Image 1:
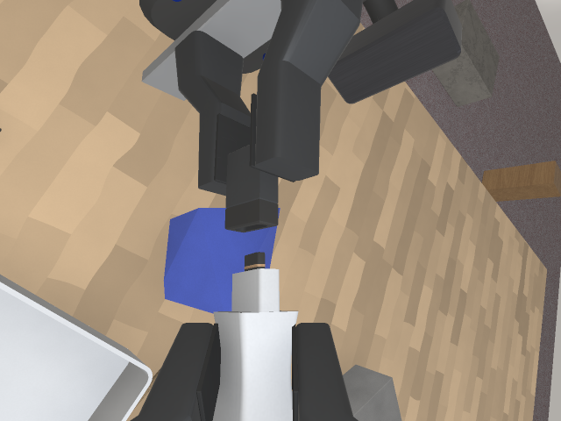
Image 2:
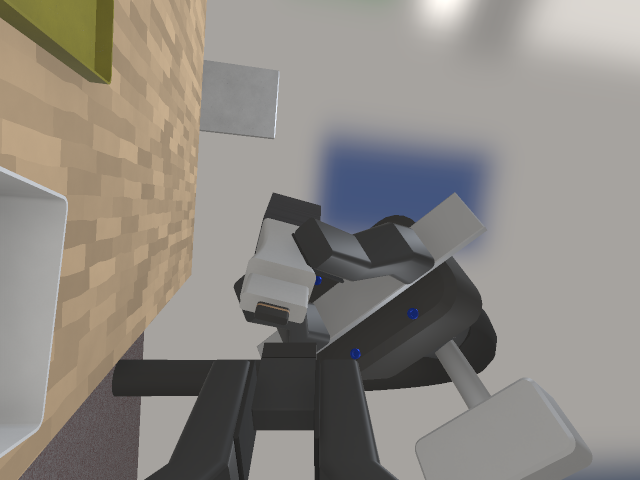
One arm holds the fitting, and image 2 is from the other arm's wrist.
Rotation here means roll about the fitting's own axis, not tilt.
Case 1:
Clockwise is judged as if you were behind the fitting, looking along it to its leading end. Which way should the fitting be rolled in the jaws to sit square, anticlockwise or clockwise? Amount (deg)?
31° anticlockwise
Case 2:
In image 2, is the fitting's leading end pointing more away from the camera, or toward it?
toward
